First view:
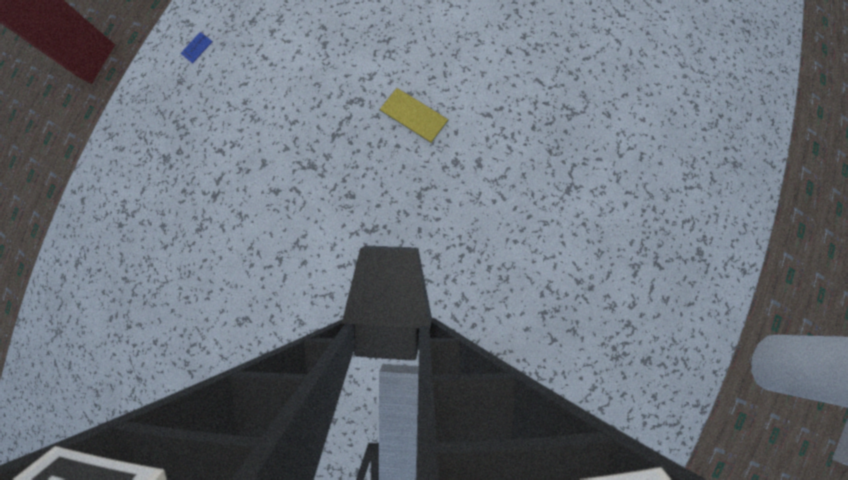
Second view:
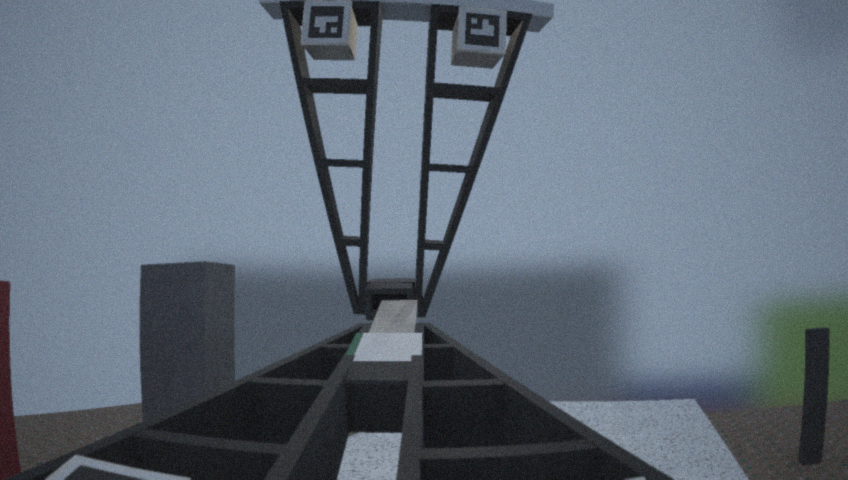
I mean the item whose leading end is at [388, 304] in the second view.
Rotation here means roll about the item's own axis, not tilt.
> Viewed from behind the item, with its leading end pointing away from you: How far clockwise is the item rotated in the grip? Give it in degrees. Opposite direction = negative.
4
